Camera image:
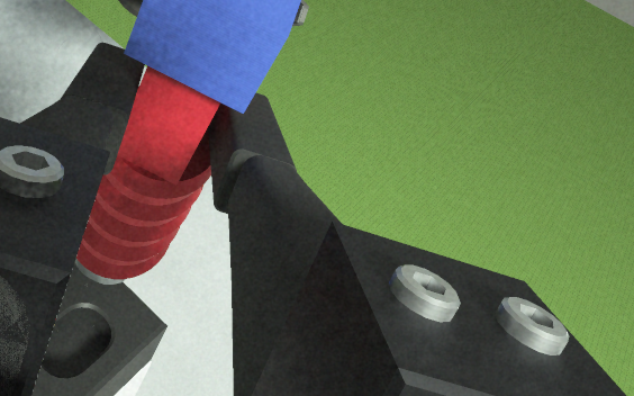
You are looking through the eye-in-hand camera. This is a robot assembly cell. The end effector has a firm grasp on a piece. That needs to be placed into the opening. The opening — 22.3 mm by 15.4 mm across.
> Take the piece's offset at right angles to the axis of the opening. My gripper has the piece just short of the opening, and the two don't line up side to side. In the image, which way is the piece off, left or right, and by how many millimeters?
Right, 1.1 mm
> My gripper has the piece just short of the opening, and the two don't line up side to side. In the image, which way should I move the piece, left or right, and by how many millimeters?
Left, 1.1 mm
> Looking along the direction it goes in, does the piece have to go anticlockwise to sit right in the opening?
No
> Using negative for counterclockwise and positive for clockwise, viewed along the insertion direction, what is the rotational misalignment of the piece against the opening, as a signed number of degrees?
-23°
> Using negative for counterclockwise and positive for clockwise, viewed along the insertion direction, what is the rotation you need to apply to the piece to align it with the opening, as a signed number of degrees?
+23°
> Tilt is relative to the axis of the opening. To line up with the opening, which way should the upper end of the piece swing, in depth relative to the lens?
Away from the lens
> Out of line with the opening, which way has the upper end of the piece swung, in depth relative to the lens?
Toward the lens
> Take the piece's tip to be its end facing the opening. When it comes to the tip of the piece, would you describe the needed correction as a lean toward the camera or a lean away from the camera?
Toward
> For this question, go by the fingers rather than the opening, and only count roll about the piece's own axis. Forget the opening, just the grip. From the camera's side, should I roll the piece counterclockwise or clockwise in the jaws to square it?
counterclockwise
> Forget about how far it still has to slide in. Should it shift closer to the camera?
Yes
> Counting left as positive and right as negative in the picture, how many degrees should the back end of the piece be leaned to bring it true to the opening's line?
4°
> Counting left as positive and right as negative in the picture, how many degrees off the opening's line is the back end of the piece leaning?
-4°
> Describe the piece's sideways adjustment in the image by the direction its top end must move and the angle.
Left, 4°
